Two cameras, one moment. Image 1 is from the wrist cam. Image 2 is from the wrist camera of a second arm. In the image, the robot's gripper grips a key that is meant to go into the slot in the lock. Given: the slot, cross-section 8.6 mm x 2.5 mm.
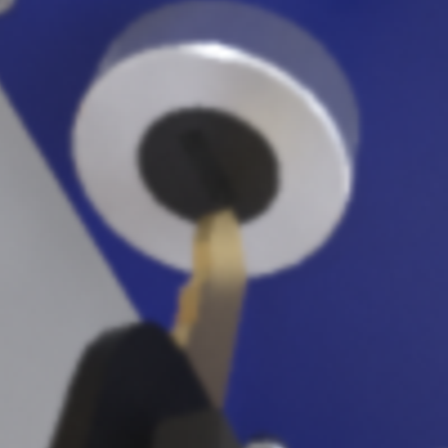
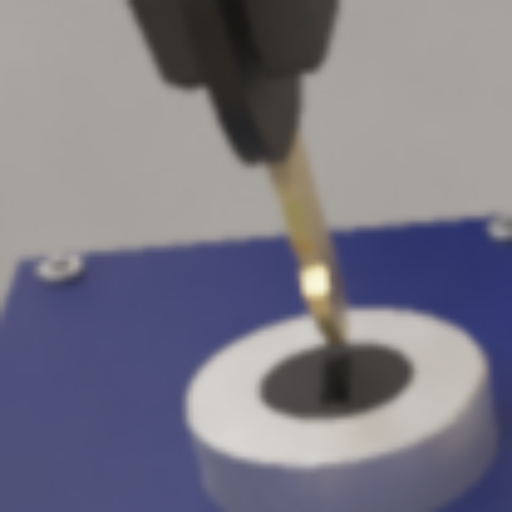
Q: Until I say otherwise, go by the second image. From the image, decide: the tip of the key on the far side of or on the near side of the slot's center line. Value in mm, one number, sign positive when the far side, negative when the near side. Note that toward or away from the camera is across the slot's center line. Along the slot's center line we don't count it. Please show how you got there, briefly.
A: The second image: leading end at (338, 337), slot at (336, 380)
The first image: leading end at (226, 221), slot at (208, 168)
Let g be the gap along the axis, d the offset away from the second image's camera, and s the offset to the right in the second image
s ≈ 0.9 mm
In the second image it looks 3.6 mm out along the axis: 0.88 g + 0.48 d = 3.6
In the first image it looks 3.1 mm across the axis (right is positive): 0.76 d - 0.65 s = 3.1
Solving: g = 1.4 mm, d = 4.8 mm
=> 4.8
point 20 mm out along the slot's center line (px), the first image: (149, 345)
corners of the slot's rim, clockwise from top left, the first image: (175, 135), (199, 128), (240, 200), (216, 207)
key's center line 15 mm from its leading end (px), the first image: (198, 352)
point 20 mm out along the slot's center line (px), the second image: (291, 165)
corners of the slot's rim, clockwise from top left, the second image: (324, 357), (352, 354), (349, 403), (319, 406)
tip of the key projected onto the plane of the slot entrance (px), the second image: (341, 352)
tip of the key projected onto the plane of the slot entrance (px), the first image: (229, 209)

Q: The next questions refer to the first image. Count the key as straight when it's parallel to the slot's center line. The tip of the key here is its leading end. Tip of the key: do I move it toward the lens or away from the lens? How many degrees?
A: Toward the lens, 3°

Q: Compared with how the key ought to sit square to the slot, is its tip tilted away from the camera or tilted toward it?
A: Away from the camera

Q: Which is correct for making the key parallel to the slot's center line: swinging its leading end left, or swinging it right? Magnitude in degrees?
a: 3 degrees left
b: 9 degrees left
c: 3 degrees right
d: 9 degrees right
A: c

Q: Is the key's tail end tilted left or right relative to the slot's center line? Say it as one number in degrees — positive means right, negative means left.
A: 3
